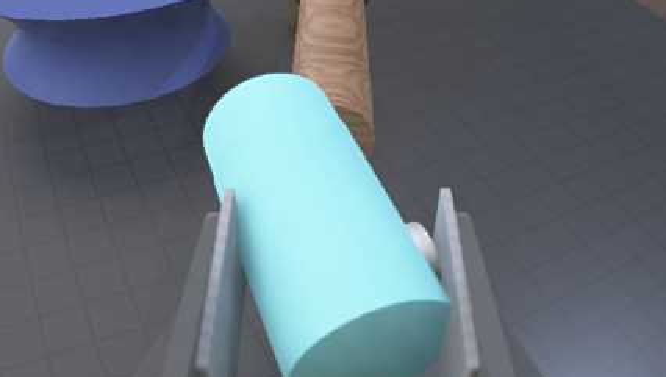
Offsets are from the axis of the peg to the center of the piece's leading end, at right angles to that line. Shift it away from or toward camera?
Away
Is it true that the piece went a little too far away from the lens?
No
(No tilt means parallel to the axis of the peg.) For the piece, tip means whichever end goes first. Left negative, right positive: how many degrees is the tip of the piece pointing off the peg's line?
-21°
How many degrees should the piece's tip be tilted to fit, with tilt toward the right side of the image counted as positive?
21°
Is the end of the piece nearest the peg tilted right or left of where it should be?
left
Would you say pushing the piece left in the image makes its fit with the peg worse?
Yes
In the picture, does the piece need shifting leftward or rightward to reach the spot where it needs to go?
It needs shifting rightward.
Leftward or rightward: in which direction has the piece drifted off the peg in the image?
Leftward
